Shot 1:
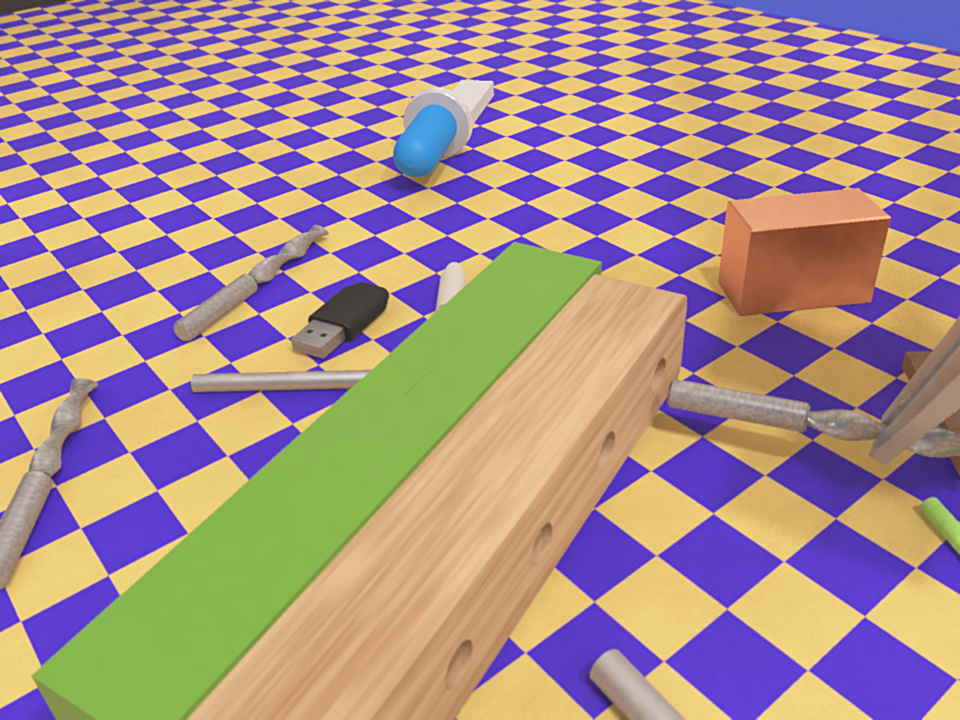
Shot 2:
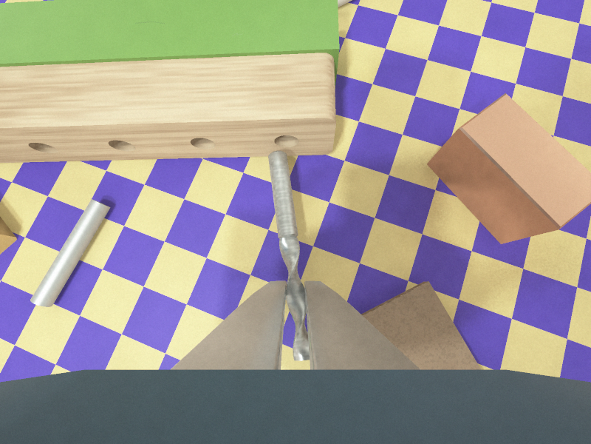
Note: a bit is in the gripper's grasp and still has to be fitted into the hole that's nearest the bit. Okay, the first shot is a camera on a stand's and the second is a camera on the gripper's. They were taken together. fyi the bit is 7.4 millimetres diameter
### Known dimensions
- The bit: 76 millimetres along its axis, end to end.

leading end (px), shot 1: (669, 392)
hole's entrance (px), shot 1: (658, 374)
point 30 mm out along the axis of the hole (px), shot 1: (773, 407)
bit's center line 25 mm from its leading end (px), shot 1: (769, 411)
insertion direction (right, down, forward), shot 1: [-0.86, -0.26, 0.44]
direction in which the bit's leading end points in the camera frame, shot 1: [-0.92, -0.17, 0.36]
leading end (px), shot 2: (277, 154)
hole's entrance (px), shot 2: (286, 141)
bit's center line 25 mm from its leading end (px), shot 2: (285, 214)
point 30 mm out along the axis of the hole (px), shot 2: (286, 215)
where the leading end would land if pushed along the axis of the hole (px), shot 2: (277, 143)
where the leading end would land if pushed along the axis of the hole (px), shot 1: (653, 387)
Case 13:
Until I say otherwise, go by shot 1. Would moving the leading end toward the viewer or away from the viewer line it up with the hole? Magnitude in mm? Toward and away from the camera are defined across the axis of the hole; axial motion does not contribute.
away, 2 mm
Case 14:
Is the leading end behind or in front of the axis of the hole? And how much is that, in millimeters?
in front, 2 mm
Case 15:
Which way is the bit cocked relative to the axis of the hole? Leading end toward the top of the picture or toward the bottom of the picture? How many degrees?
down, 6°
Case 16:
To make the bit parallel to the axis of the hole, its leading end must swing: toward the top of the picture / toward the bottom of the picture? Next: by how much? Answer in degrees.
up, 6°
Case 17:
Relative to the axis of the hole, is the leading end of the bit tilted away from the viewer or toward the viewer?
toward
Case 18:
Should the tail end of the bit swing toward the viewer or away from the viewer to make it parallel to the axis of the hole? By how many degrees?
toward, 6°
